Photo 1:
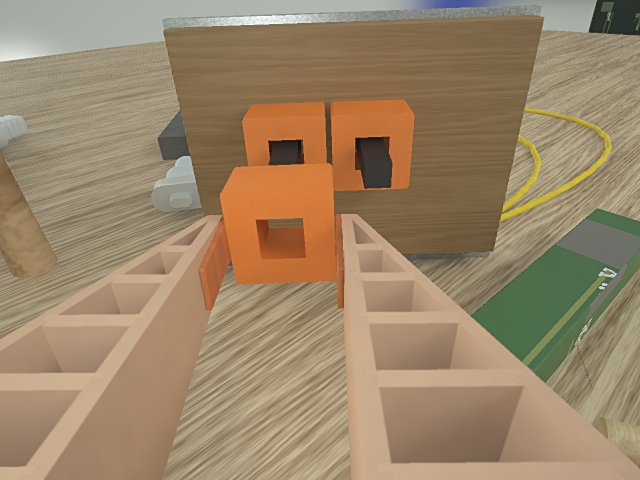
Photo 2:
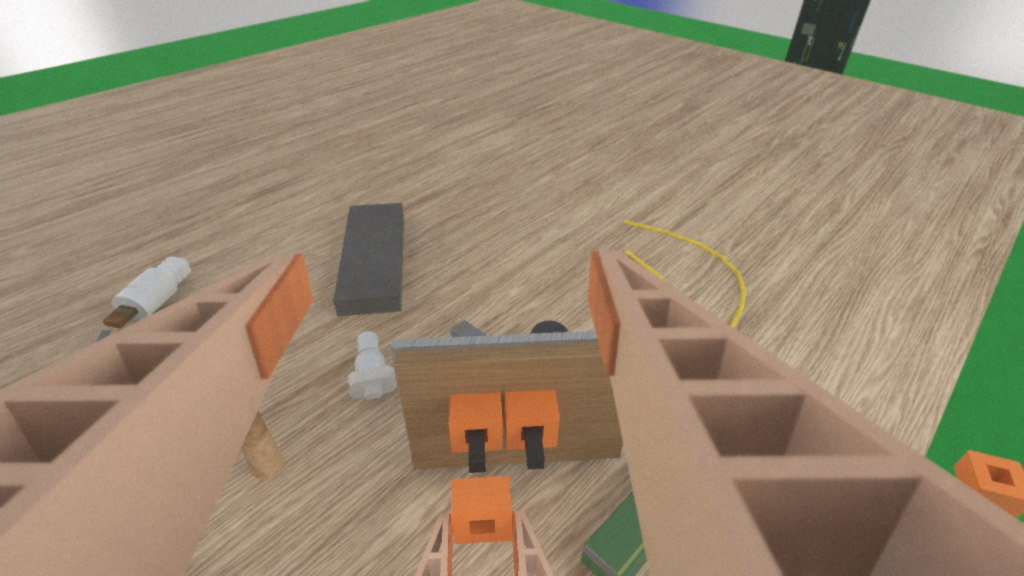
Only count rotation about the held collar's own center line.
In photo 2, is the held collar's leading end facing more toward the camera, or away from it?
Away
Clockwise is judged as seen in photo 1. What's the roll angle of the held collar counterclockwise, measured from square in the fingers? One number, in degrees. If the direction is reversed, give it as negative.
2
